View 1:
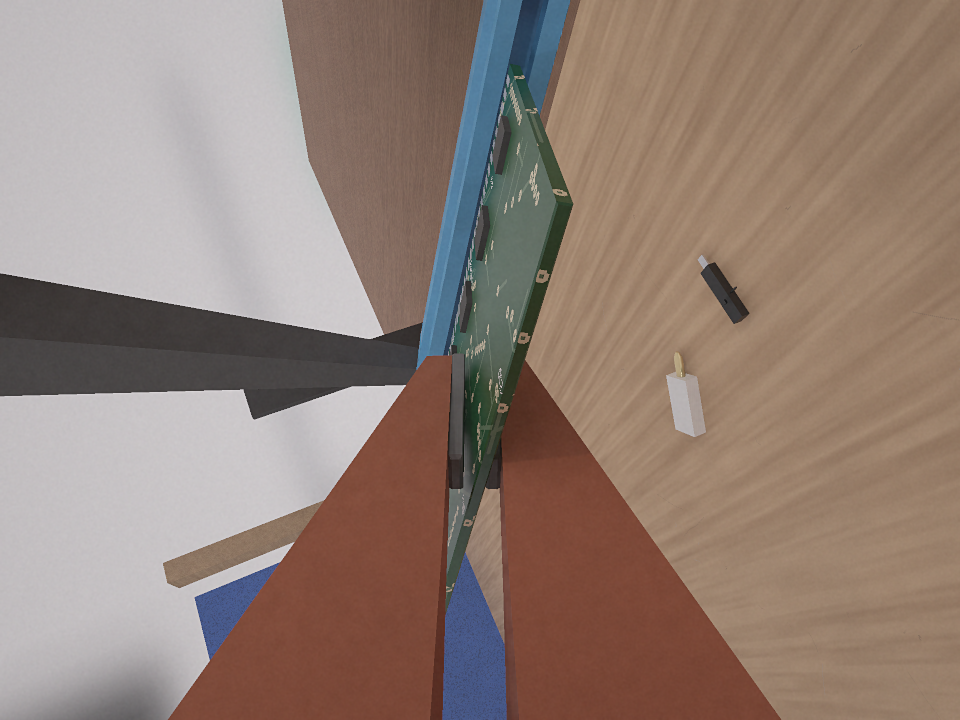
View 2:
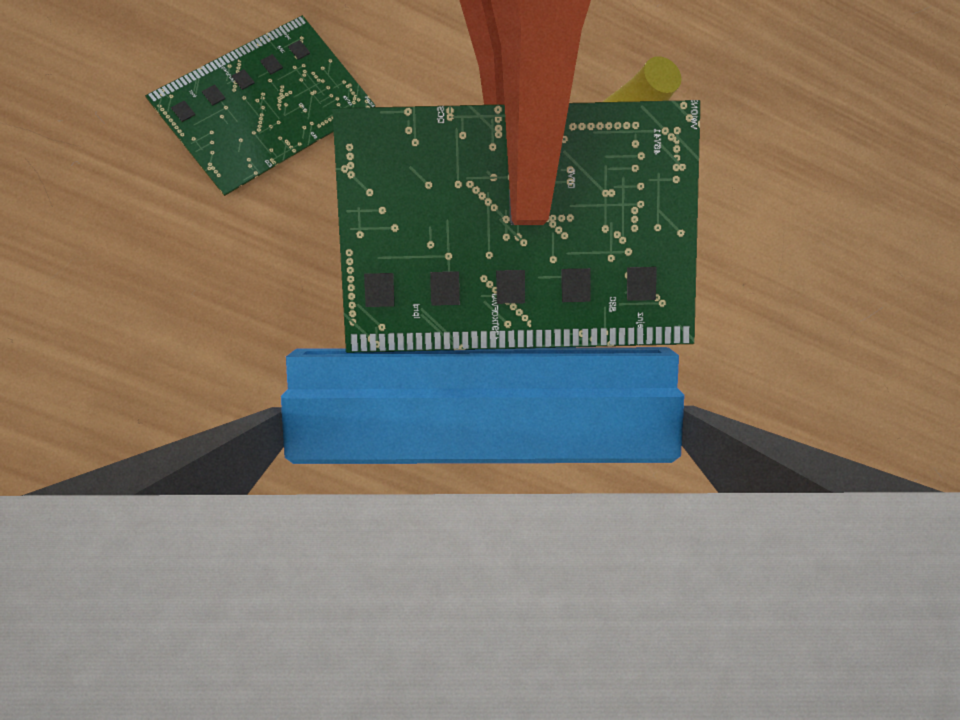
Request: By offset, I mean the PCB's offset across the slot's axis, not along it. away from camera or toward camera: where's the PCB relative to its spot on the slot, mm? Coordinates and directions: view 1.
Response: away from camera, 8.0 mm
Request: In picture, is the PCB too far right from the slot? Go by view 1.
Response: No
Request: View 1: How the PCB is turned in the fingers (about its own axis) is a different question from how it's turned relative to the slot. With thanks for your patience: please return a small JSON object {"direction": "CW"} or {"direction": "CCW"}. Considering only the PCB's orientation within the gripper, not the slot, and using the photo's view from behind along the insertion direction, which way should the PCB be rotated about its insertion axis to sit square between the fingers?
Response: {"direction": "CCW"}
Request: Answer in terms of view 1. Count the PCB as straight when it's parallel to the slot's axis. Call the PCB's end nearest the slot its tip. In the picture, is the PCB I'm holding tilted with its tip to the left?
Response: Yes
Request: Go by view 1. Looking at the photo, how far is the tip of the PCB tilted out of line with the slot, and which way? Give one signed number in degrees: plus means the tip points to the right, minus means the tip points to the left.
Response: -2°
